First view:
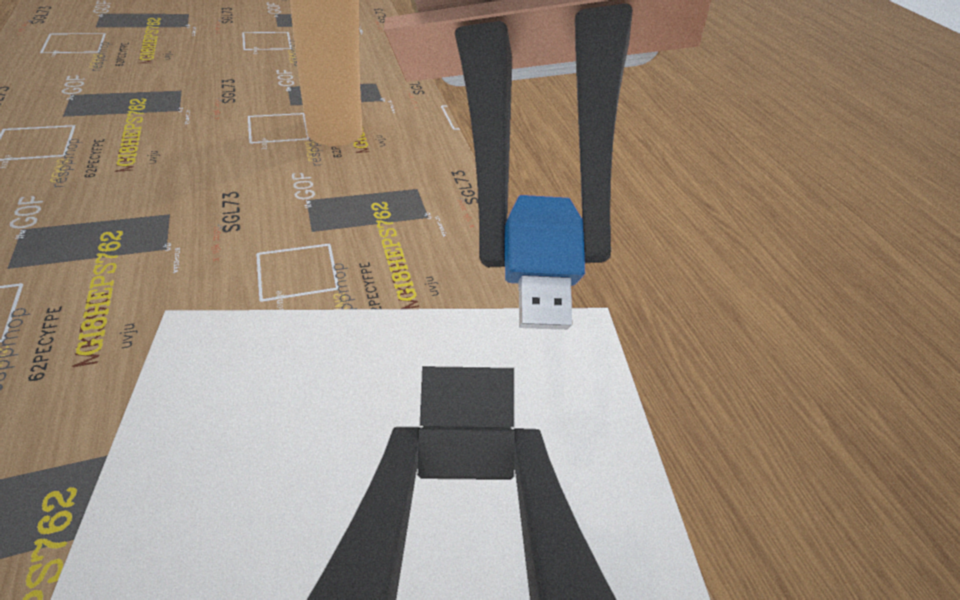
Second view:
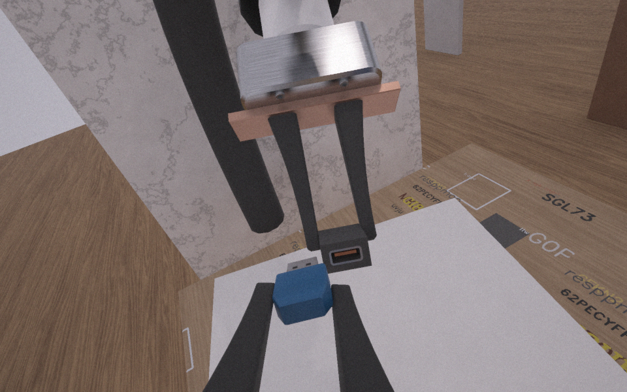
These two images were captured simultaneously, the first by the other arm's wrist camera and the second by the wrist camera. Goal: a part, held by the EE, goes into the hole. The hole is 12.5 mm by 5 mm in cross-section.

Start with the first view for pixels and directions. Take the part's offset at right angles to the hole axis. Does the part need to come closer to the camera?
No.

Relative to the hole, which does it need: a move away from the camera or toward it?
away

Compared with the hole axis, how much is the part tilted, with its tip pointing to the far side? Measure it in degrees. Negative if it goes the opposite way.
-3

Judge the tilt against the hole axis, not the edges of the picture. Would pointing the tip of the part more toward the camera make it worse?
Yes

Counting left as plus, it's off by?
-18 mm

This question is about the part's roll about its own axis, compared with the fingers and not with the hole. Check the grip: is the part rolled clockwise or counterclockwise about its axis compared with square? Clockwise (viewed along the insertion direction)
Counterclockwise

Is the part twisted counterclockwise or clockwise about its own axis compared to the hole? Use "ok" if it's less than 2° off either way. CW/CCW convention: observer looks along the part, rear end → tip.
Counterclockwise
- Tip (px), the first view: (545, 327)
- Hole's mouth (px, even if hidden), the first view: (468, 369)
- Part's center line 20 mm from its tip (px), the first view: (543, 248)
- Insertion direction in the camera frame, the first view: [-0.02, 0.97, -0.24]
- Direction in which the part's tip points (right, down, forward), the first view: [-0.02, 0.95, -0.30]
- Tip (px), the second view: (303, 264)
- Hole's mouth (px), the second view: (346, 255)
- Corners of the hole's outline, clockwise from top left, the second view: (330, 252), (359, 247), (361, 258), (332, 263)
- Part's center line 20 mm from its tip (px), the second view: (303, 289)
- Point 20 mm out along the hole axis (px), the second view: (352, 274)
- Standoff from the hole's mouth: 10 mm
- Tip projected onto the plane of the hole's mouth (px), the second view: (303, 256)
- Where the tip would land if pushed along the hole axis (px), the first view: (546, 369)

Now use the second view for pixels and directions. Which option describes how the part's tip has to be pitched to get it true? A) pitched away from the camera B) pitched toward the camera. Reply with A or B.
A

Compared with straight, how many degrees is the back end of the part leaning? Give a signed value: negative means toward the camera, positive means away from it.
+3°
